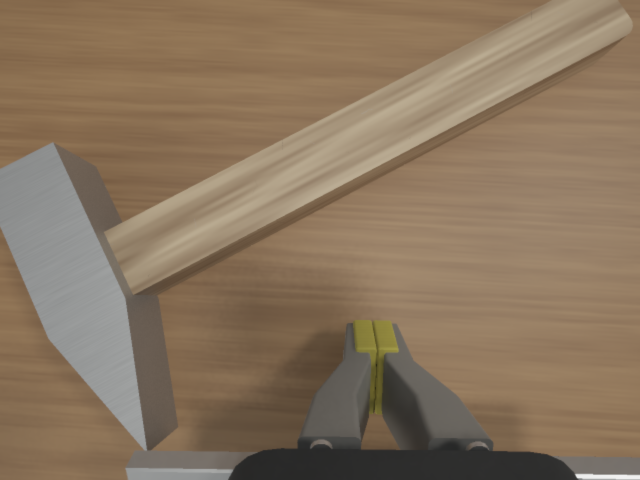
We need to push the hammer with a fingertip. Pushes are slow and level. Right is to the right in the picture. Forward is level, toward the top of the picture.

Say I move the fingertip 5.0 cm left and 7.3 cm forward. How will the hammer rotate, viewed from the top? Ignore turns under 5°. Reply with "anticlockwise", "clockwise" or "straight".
anticlockwise

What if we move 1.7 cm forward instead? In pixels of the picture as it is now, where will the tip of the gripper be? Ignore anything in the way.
(370, 304)

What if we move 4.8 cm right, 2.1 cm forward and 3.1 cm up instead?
(537, 292)

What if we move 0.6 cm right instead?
(387, 351)

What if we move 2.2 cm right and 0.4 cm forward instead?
(429, 340)

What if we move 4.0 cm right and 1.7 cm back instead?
(483, 398)
